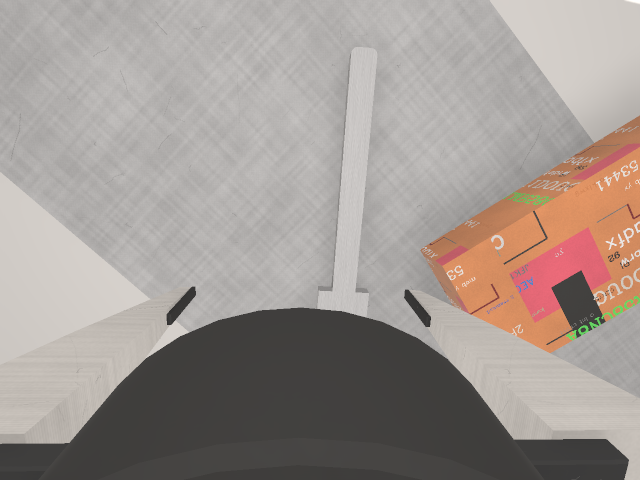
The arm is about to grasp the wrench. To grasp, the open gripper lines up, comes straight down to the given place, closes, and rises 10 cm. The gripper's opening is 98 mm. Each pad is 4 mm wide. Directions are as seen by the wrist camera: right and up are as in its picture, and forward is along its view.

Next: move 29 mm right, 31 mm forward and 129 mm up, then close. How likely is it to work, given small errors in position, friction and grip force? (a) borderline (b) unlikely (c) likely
a

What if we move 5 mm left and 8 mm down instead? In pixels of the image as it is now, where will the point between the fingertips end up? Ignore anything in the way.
(290, 310)

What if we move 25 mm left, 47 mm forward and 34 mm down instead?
(265, 336)

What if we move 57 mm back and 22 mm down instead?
(291, 393)

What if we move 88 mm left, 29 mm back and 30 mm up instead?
(69, 225)
